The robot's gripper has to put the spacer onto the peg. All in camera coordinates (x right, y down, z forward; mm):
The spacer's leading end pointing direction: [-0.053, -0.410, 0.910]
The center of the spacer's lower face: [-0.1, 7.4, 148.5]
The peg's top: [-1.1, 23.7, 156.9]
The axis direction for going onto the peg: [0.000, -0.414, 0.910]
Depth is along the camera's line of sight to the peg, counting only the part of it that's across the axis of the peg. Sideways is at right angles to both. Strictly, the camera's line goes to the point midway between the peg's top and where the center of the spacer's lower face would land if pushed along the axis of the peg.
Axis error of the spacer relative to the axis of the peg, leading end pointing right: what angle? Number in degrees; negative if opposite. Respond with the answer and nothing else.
-3
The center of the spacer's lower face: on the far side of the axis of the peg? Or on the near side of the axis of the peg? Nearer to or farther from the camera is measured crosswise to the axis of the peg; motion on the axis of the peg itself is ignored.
Near side
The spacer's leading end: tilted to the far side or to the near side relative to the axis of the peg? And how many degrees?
0°
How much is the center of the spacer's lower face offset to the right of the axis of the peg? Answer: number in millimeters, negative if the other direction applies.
1
